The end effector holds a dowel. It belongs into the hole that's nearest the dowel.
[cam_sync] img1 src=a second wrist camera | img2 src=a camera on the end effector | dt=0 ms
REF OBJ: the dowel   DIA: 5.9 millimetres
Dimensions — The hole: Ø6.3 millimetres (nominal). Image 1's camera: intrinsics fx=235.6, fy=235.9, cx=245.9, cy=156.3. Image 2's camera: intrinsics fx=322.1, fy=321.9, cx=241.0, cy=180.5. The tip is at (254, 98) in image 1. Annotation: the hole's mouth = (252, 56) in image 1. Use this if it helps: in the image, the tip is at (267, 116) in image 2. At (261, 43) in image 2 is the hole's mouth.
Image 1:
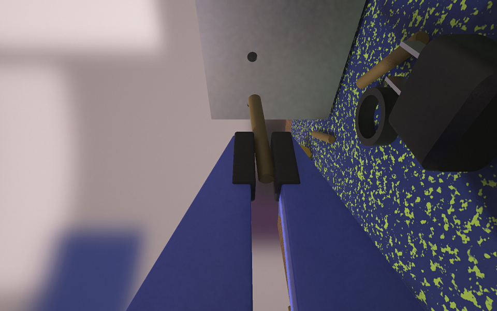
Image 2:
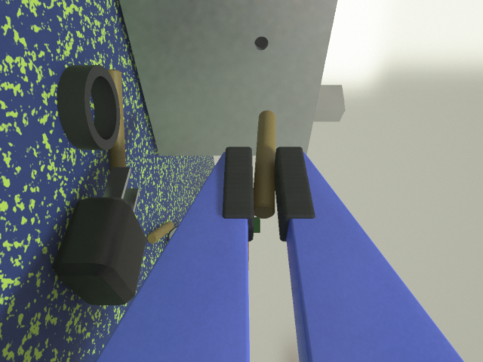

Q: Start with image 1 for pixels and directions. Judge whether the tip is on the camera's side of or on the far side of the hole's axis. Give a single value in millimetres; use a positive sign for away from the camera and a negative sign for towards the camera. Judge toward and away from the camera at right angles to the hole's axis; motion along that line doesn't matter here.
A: -3.3
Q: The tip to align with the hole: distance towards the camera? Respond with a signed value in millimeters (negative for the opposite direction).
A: -3.3
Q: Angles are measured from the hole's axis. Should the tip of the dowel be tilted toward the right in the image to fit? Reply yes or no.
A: yes
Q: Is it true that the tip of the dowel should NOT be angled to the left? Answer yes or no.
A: yes
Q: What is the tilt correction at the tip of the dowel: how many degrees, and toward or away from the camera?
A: 4° away from the camera
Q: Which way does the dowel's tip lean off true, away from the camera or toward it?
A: Toward
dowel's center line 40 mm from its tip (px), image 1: (265, 169)
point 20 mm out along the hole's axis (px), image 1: (252, 73)
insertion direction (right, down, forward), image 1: [0.00, -0.74, 0.68]
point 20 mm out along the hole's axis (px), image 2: (263, 65)
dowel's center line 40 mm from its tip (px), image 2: (263, 199)
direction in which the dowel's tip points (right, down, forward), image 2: [0.08, -0.69, 0.72]
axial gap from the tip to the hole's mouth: 50.2 mm
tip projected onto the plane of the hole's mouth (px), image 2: (261, 50)
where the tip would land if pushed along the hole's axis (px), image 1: (252, 51)
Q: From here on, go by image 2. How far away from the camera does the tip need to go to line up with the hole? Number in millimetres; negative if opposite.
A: -3.3
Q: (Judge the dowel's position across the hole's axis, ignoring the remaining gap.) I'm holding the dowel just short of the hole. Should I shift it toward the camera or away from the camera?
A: I should shift it toward the camera.
